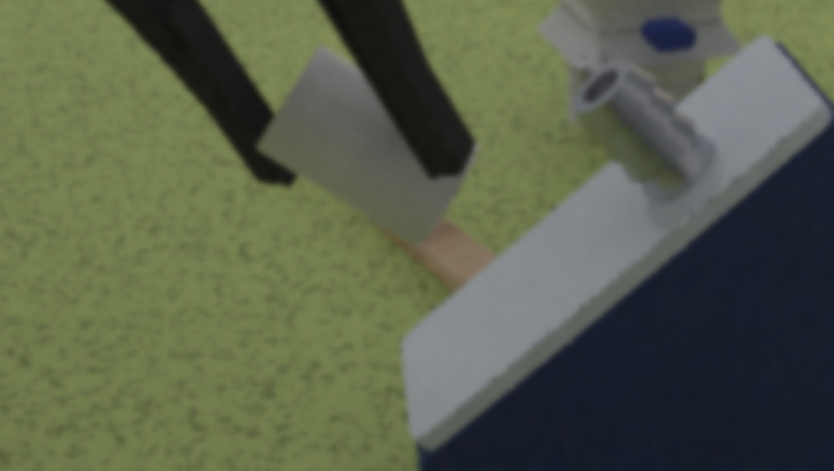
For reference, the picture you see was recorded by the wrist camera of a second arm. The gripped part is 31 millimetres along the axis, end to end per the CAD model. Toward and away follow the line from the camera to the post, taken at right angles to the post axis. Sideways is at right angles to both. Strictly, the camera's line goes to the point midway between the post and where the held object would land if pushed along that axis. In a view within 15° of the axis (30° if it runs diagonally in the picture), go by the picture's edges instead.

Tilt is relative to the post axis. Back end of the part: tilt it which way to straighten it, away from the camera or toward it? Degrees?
Toward the camera, 14°

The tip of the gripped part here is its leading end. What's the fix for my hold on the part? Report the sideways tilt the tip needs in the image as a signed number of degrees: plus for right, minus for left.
-13°

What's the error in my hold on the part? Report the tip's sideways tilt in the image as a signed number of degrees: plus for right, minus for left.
13°

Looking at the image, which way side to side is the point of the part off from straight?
Right

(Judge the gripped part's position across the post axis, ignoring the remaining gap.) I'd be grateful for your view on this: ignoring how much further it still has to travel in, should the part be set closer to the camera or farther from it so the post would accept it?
farther

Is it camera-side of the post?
Yes.

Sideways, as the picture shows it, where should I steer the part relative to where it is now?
Further right

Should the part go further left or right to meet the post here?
right

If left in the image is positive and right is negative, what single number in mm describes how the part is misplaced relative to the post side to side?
+31.7 mm
